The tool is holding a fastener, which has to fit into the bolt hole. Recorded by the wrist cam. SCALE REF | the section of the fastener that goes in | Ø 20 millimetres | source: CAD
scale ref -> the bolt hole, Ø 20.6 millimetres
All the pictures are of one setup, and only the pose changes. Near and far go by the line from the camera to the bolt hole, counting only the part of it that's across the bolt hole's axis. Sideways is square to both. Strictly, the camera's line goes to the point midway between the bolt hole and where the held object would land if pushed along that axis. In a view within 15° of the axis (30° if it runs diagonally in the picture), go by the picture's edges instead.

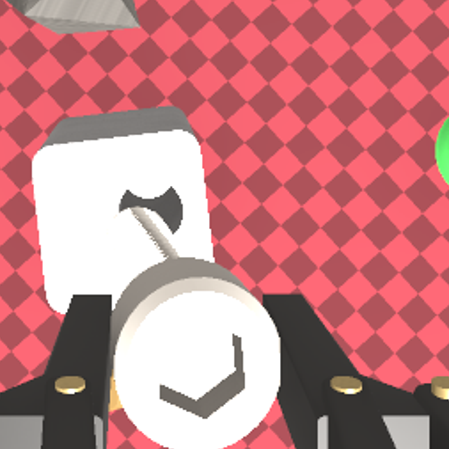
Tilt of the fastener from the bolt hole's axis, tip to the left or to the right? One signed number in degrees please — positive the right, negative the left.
-6.3
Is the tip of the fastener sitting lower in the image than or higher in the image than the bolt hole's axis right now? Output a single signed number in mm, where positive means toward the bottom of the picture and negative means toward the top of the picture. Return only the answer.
7.1
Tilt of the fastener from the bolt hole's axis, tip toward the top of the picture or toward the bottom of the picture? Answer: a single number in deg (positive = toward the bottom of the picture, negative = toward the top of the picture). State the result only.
3.4
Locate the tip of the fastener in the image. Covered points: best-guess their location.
(135, 237)
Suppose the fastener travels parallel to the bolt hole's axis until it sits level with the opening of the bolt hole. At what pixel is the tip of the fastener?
(135, 234)

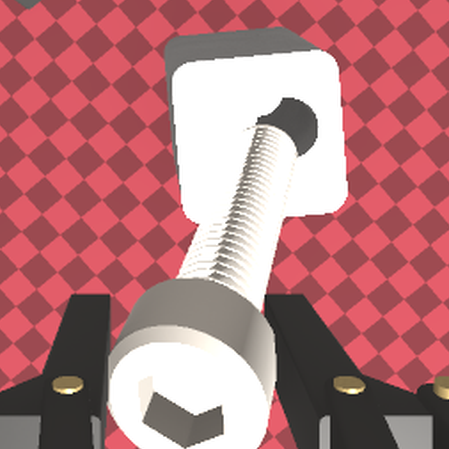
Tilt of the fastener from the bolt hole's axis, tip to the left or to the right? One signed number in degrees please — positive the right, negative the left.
16.8
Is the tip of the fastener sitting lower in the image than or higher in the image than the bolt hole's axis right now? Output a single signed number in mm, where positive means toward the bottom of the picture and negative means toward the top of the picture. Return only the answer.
3.5
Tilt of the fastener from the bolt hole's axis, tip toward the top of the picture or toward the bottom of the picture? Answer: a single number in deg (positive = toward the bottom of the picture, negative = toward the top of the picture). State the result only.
-10.1
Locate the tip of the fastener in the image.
(265, 152)
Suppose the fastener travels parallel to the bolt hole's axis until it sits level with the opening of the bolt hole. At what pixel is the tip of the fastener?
(257, 139)

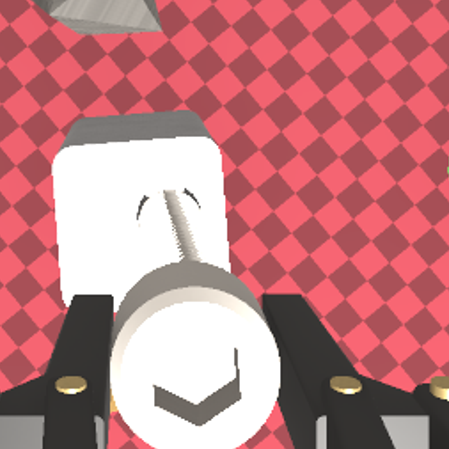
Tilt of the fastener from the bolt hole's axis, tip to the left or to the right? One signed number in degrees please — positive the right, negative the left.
0.0
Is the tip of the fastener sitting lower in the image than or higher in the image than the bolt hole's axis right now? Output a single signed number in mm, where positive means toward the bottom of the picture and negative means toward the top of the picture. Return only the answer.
0.0
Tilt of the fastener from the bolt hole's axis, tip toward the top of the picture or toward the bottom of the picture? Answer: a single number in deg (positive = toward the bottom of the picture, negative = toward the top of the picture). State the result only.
0.0
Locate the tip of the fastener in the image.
(169, 219)
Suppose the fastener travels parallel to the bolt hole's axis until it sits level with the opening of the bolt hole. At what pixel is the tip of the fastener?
(169, 215)

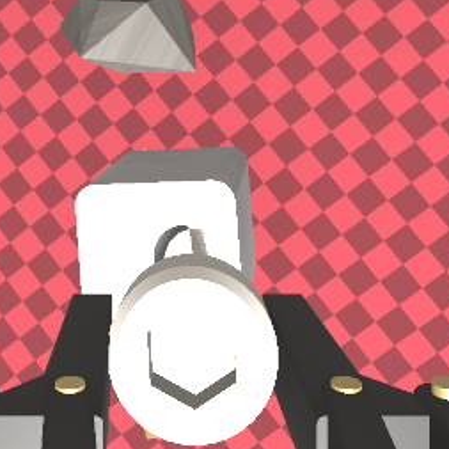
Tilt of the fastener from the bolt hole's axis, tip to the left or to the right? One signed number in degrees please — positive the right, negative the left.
-2.8
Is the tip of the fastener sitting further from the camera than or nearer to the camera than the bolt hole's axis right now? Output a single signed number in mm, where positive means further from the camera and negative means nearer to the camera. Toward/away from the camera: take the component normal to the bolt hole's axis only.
-4.9
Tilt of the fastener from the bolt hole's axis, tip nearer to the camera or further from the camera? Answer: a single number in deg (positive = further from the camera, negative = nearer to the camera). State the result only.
10.0
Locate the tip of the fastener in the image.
(196, 260)
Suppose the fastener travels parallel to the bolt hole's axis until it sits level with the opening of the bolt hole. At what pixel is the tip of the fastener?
(201, 248)

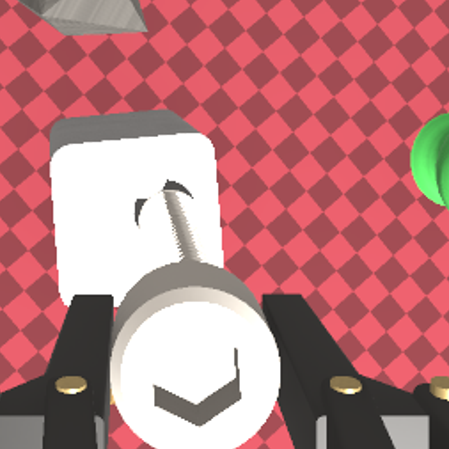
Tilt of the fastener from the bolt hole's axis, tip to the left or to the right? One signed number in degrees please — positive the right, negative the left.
5.4
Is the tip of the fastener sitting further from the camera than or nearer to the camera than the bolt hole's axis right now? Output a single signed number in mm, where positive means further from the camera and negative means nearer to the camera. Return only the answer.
-0.1
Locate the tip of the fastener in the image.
(169, 219)
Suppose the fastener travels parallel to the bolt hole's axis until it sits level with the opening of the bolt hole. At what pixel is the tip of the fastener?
(164, 211)
